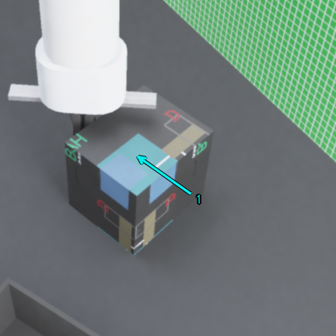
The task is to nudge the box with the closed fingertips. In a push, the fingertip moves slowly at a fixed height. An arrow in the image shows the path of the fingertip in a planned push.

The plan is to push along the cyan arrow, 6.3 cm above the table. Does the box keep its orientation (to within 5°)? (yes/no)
yes
